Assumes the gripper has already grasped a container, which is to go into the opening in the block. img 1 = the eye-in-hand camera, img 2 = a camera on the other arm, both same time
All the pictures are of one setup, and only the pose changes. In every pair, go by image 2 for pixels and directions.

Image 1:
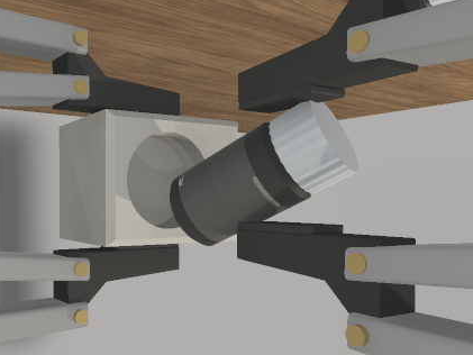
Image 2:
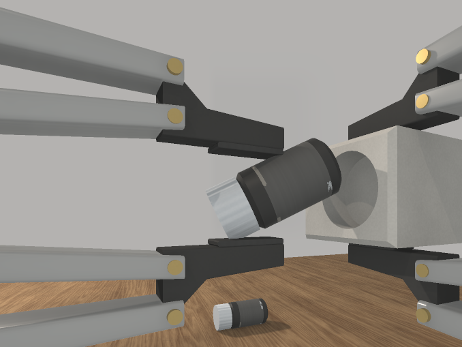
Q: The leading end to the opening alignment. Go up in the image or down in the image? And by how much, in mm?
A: Down, 10 mm
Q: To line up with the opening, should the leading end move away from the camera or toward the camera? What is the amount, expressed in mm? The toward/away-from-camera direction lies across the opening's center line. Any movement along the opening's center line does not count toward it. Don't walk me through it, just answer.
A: Toward, 5 mm
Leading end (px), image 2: (327,164)

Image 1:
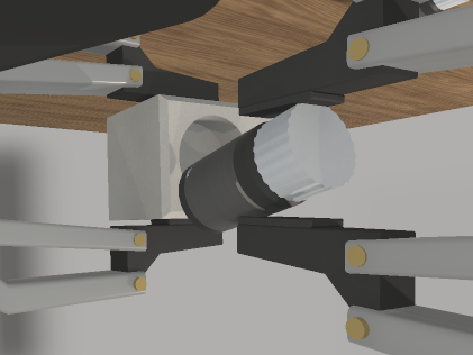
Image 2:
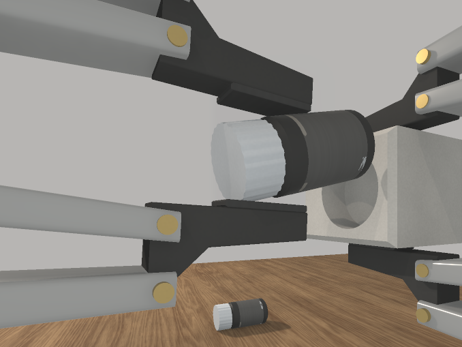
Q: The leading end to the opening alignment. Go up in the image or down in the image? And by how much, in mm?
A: Down, 17 mm
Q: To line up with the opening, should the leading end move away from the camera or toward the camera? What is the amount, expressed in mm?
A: Away, 8 mm
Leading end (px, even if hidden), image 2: (351,145)

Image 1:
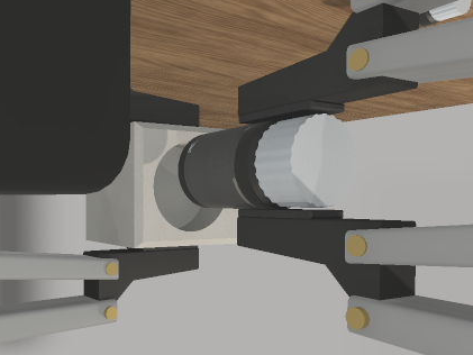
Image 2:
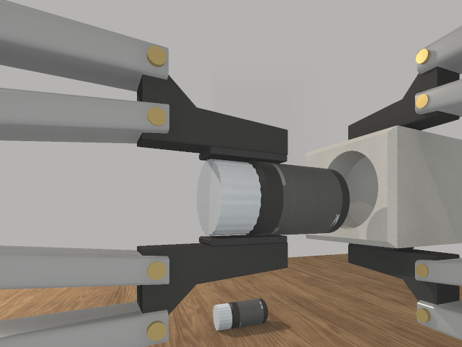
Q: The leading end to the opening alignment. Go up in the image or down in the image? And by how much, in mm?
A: Up, 5 mm
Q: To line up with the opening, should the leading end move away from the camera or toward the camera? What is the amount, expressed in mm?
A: Away, 2 mm
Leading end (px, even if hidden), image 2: (330,201)

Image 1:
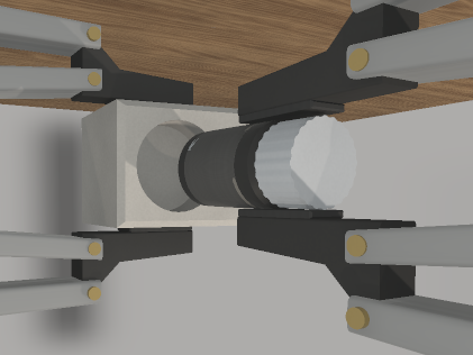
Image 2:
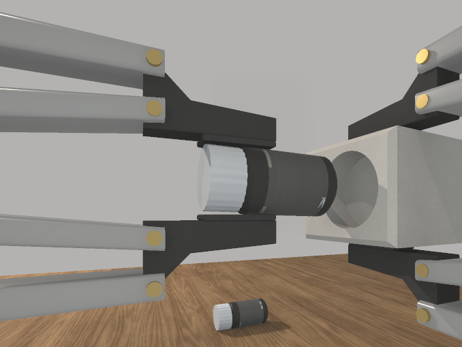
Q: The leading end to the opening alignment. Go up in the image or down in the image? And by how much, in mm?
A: Down, 1 mm
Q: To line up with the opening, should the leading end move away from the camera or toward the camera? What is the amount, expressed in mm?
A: Toward, 6 mm
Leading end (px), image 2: (322,186)

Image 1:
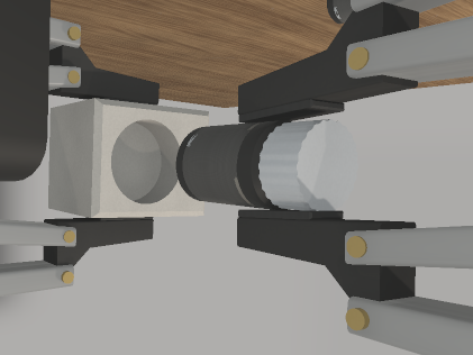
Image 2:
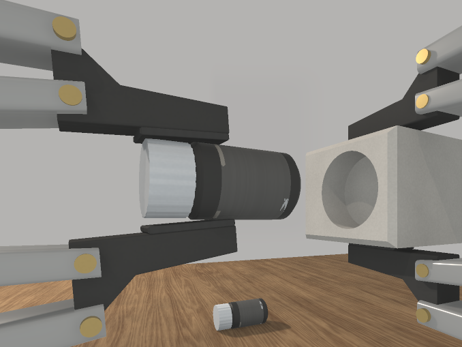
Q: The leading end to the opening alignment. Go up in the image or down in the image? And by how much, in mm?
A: 0 mm
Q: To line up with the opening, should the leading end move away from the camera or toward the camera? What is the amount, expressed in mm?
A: Toward, 3 mm
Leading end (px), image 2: (284,186)
